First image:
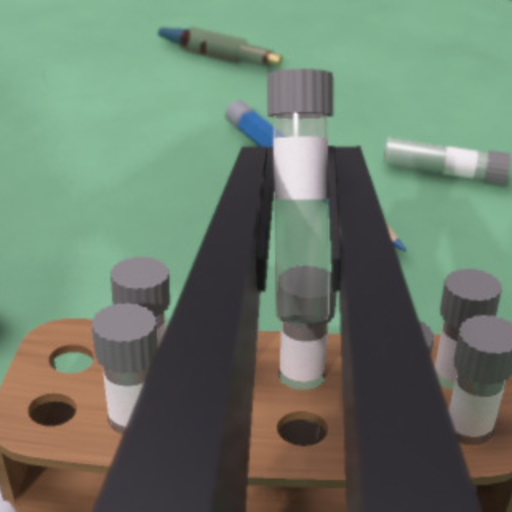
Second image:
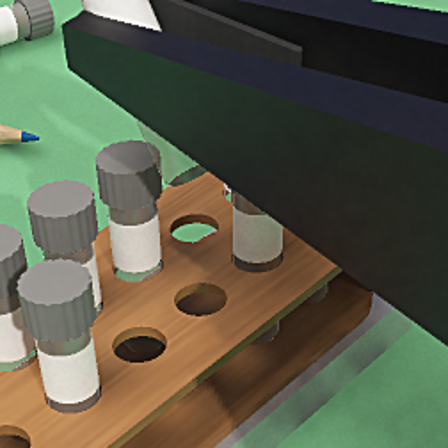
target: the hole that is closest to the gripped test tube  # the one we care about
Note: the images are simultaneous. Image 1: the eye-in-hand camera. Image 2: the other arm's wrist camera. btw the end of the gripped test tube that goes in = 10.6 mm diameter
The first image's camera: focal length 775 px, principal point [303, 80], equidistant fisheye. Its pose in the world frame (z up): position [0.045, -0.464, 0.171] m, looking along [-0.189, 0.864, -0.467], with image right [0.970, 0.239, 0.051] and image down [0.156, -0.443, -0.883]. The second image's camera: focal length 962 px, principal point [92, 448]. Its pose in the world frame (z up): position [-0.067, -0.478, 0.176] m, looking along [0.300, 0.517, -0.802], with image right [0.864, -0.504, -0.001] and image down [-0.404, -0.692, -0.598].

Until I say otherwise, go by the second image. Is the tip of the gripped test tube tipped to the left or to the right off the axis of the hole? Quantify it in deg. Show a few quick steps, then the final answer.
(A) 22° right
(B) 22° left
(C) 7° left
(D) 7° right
Tip at [191, 174]
30 mm back along its center line: [122, 19]
If it were straight, that would be at [185, 14]
The difference has a component of 64.8 px to the left
At about 5.85 px/mm, that's 64.8 / 5.85 = 11.1 mm
Its rear end leans asin(11.1 / 30) = 22° that way, so its tip points to the right
Answer: A
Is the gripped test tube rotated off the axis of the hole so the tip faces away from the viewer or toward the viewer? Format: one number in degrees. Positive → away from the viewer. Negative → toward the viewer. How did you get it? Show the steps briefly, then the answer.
If it were straight, the gripped test tube would be seen about 59° from end-on
It's seen about 77° from end-on
Its rear end leans 77 - 59 = 18° away from the viewer, so its tip points toward the viewer
Answer: -18
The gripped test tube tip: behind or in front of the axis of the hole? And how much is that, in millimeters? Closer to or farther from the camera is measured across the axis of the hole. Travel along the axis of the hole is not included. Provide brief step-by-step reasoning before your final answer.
The second image: tip at [191, 174], hole at [200, 299]
The first image: tip at [302, 318], hole at [302, 428]
Let g be the gap along the axis, d the offset away from the second image's camera, and s the offset to the right in the second image
s ≈ -0.8 mm
In the second image it looks 23.5 mm out along the axis: 0.78 g + 0.62 d = 23.5
In the first image it looks -1.4 mm across the axis (right is positive): 0.69 d + 0.72 s = -1.4
Solving: g = 31.1 mm, d = -1.2 mm
Answer: 1.2 mm in front
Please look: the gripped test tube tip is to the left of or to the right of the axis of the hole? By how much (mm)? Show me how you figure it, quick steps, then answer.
Tip at [191, 174], hole at [200, 299]
Gap along the axis ≈ 30.9 mm
Pushed straight in, it lands at [197, 303]
Its miss has a component of 3.7 px to the left
Scale that way ≈ 4.73 px/mm
Offset = 3.7 / 4.73 = 0.8 mm
Answer: 0.8 mm left
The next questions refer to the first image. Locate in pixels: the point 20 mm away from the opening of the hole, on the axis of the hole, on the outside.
[307, 360]
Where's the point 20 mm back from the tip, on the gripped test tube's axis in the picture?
[301, 218]
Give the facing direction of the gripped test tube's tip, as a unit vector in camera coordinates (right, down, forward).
[0.01, 0.99, -0.15]
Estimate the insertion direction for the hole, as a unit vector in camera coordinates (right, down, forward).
[-0.05, 0.95, 0.32]
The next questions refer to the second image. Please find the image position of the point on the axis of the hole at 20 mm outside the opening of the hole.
[197, 219]
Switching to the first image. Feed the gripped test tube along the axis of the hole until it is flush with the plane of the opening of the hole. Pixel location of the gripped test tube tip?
[295, 428]
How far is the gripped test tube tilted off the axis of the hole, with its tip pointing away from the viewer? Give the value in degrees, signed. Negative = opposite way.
-27
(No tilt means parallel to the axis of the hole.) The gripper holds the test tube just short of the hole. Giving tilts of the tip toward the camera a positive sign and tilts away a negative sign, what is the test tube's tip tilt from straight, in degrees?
+27°
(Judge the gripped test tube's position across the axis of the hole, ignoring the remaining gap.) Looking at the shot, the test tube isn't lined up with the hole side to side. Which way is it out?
Left
